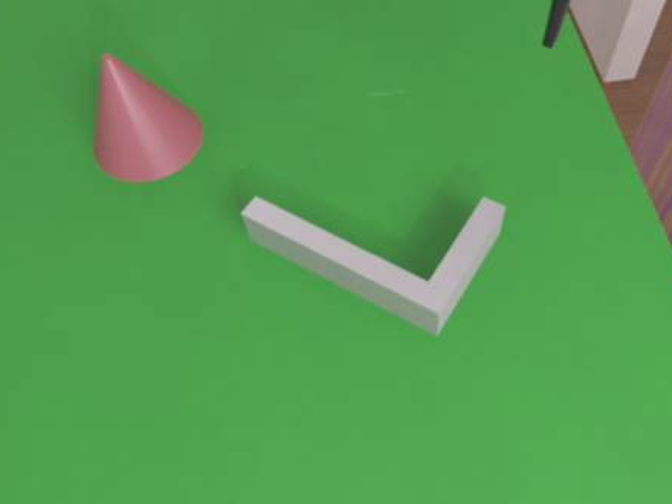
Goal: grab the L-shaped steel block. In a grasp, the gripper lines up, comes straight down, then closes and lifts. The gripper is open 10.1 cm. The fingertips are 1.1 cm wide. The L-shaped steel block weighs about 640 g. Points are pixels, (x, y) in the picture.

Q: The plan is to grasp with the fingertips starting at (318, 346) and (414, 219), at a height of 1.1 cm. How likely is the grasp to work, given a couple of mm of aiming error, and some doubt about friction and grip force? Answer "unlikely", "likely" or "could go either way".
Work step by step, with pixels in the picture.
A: Way in: clear.
The fingers overlap it by 1.7 cm from their tips.
Width at the pads: 1.4 cm
Once gripped, the pads press on it head-on.
Weight: about 640 g
Center of mass: (385, 261), 1.4 cm horizontally from the middle of where it's gripped
The pads can hold that.
Answer: likely
